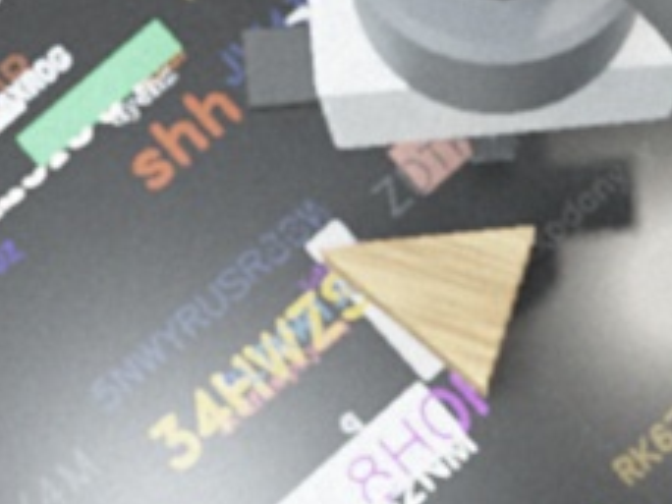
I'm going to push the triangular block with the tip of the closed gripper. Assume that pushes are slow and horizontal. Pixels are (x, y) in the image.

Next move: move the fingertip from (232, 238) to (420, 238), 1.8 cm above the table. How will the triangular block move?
It slides along with almost no turn.
